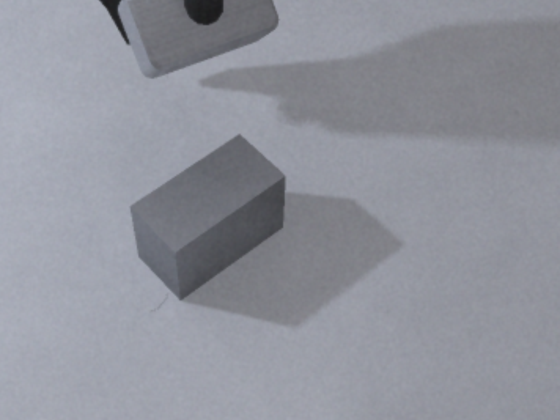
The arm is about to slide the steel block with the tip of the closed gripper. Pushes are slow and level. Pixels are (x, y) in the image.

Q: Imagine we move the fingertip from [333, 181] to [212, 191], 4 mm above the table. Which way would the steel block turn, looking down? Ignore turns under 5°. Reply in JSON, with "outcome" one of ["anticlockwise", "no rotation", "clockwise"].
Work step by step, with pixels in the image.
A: In the image, it goes mostly left.
The center of mass is at [210, 217]. Projected to the push's height, it's at [211, 236].
The push's line passes above the center of mass.
Pushing left, above the center of mass, turns it counterclockwise.
Answer: {"outcome": "anticlockwise"}
